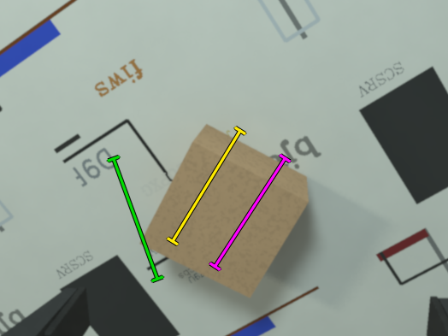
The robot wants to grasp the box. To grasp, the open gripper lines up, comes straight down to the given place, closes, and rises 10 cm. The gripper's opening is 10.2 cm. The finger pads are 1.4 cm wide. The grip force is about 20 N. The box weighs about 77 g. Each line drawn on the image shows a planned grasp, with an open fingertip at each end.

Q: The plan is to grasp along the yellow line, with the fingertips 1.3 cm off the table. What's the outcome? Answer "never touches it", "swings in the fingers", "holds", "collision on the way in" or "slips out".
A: holds
